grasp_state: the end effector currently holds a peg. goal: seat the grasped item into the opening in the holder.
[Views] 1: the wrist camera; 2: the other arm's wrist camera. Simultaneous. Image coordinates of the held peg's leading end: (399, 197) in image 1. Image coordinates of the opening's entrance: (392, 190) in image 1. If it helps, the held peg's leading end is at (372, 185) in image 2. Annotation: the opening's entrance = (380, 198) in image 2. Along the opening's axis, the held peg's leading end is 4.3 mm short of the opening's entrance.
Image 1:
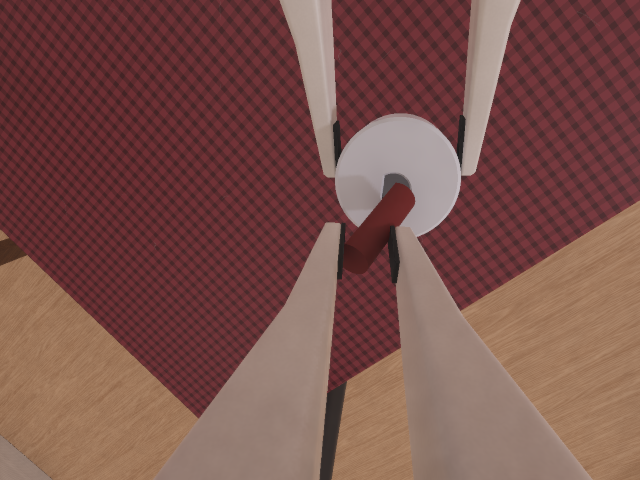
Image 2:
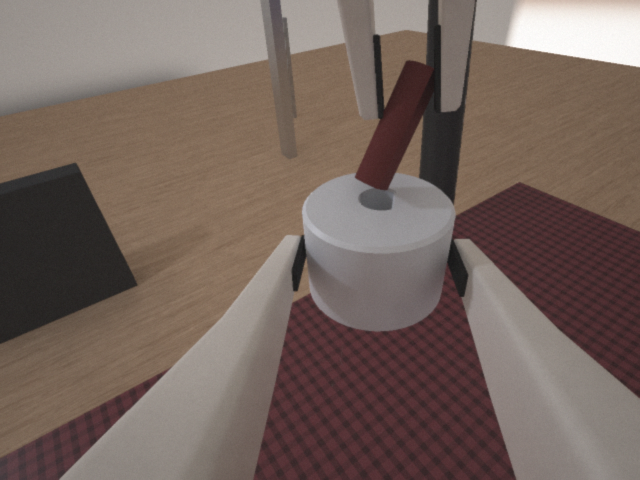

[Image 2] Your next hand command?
Tilt the peg's tail end 23 degrees left and 23 degrees to the near side, pivoting on its tip. Twist it 18 degrees counterclockwise, as seen from its tail end. Shift the peg 2.9 mm right and 1.6 mm to the near side. Then slide it straight in.
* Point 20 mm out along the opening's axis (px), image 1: (391, 203)
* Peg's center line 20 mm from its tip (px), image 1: (376, 226)
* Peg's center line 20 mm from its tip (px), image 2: (398, 130)
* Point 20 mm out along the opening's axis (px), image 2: (383, 144)
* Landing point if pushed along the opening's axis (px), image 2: (372, 196)
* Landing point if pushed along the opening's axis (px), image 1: (399, 194)

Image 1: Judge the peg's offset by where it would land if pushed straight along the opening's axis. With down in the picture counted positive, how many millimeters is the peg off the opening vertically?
1.6 mm

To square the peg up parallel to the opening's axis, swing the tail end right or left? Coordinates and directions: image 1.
Right

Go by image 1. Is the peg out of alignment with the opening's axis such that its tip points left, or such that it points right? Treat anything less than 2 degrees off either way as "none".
Right

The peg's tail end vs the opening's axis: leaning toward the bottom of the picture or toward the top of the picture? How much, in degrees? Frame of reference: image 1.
22 degrees down
